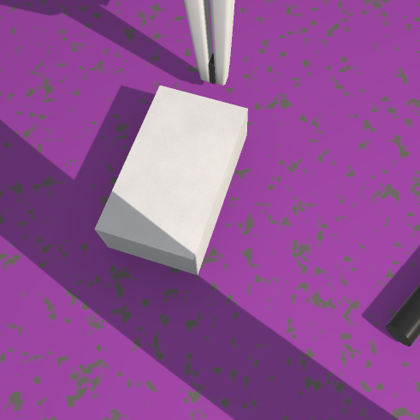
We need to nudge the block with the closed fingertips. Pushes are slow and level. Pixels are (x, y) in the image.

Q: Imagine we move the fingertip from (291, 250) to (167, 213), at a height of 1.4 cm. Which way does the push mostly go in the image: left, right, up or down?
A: left

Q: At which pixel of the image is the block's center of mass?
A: (178, 177)

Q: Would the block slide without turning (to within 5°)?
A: No
